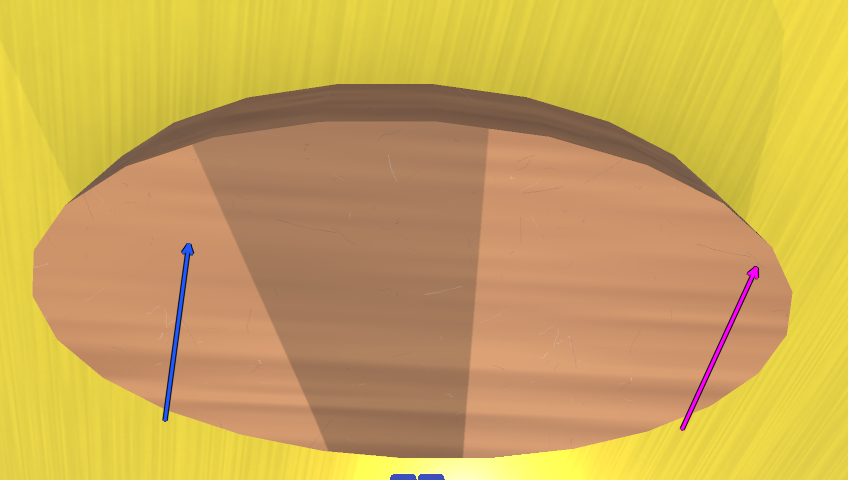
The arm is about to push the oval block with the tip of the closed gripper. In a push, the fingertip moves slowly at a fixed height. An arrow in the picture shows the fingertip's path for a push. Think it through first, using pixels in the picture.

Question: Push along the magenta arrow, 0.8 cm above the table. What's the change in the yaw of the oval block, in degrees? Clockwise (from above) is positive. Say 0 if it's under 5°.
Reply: Center of mass: [419, 282]
Path: [682, 428] to [756, 268]
Looking along the push, its line passes 5.7 cm right of the center of mass.
Pushing on the right turns it counterclockwise.
Answer: -22
